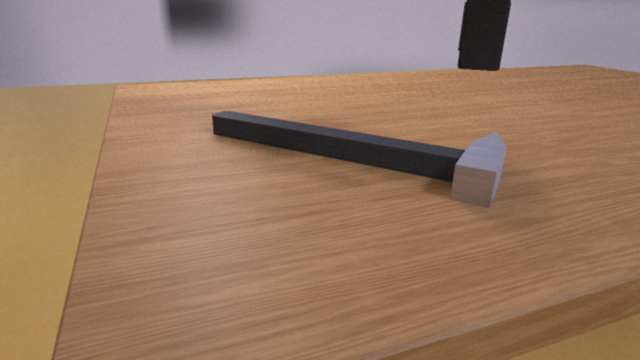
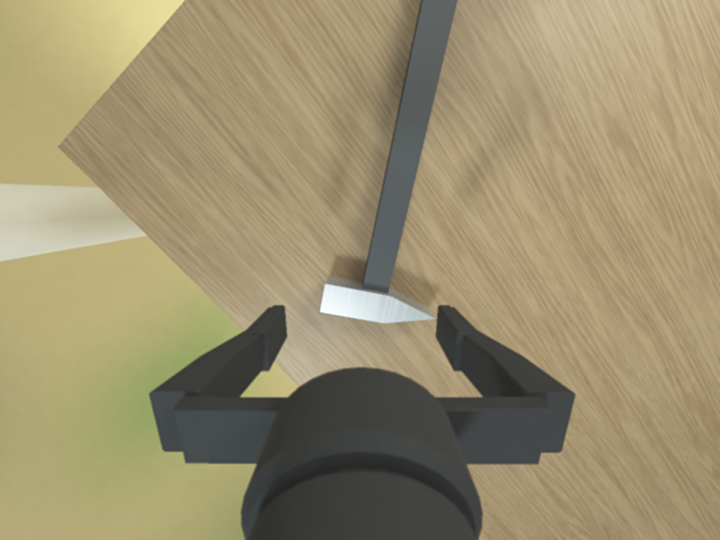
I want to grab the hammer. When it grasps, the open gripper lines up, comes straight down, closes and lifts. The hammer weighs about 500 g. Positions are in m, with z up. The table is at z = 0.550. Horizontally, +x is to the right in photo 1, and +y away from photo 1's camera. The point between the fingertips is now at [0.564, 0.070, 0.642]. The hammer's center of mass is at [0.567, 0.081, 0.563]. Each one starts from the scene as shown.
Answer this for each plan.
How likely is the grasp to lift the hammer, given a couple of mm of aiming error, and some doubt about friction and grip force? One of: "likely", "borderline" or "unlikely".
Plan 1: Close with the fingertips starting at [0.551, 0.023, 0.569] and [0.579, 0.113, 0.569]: borderline
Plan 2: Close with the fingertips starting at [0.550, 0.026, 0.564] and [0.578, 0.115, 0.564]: likely
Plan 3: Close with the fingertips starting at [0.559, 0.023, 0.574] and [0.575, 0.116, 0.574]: unlikely
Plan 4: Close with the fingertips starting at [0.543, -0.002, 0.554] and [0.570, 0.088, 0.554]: unlikely
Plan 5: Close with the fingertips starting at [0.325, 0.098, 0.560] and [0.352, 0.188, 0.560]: unlikely
